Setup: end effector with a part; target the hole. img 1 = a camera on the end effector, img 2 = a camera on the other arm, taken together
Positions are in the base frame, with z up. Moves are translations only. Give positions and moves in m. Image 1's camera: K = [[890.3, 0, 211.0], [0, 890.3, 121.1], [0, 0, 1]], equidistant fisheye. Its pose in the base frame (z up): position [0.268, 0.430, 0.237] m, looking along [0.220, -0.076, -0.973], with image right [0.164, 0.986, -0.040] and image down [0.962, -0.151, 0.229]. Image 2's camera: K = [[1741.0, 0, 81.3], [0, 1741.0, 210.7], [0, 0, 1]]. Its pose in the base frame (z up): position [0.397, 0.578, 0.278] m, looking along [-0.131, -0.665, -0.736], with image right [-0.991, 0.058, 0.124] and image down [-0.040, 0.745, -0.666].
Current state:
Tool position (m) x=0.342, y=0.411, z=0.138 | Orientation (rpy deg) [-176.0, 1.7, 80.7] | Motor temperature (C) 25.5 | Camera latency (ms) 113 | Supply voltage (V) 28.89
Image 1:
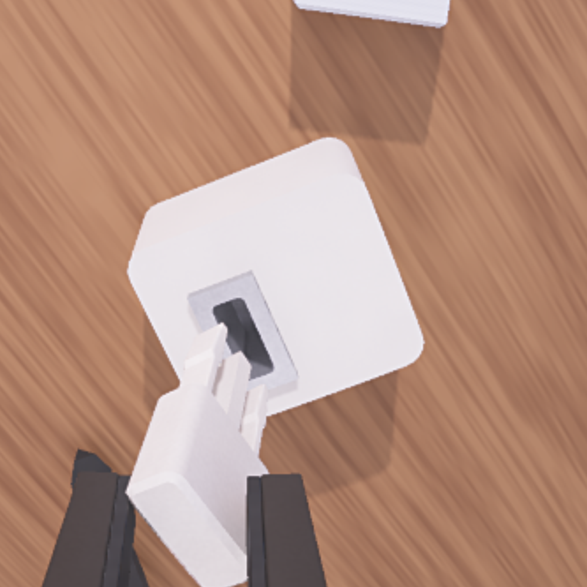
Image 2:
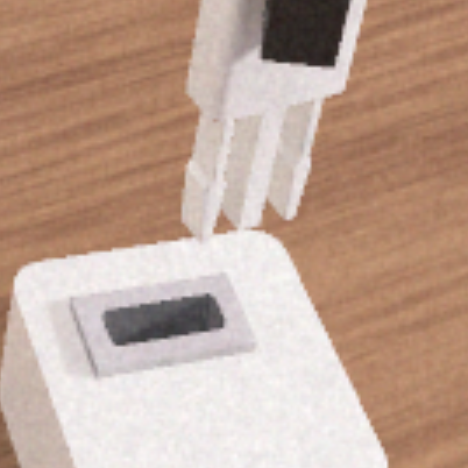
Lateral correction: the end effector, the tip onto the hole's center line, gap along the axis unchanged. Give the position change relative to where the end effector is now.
x=0.007, y=0.001, z=0.000
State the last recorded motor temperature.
25.5 C
